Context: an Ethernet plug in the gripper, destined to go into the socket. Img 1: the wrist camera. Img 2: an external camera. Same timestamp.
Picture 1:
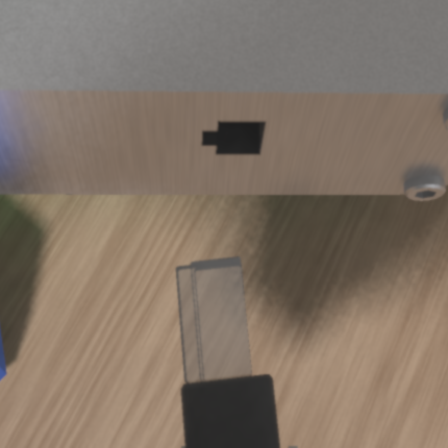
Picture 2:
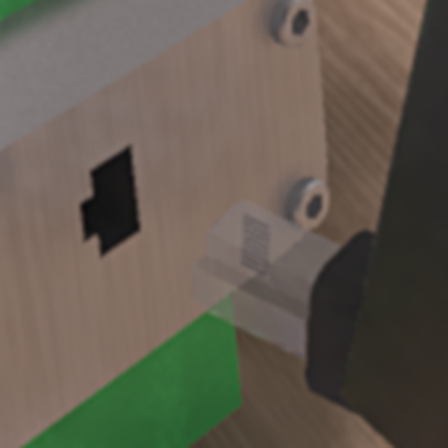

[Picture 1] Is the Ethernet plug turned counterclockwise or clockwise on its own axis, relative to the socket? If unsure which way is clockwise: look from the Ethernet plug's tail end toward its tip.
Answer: Counterclockwise
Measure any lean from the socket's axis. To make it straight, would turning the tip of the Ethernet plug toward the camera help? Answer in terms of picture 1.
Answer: No
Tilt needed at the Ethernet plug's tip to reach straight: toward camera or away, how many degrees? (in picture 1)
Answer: Away, 10°
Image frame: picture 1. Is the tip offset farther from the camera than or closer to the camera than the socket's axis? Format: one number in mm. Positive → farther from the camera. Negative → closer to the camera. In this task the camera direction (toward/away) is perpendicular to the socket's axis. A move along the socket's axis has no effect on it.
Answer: -1.9
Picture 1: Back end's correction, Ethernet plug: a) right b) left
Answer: b
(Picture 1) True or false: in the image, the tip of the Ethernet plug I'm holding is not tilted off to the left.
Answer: False
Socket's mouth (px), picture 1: (239, 138)
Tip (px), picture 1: (216, 263)
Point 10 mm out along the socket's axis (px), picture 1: (241, 201)
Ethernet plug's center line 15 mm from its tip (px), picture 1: (227, 378)
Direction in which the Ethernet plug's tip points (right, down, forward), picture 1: [-0.11, -0.94, 0.31]
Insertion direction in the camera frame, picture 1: [-0.03, -0.87, 0.48]
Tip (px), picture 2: (221, 253)
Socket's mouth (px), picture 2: (115, 201)
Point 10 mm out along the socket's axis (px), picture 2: (179, 226)
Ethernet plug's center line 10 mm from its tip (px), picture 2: (296, 290)
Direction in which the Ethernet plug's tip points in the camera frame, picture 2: [-0.87, -0.35, 0.36]
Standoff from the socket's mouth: 19.7 mm
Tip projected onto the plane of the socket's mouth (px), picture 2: (92, 202)
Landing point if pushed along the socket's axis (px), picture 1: (216, 133)
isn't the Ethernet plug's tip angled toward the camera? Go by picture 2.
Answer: yes
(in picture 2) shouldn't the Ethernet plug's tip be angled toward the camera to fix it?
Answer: no
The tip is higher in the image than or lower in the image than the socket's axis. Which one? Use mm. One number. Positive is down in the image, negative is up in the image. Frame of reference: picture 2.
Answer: 1.1
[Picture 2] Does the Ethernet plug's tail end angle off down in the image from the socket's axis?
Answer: Yes
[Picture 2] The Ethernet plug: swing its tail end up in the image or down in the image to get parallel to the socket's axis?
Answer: Up
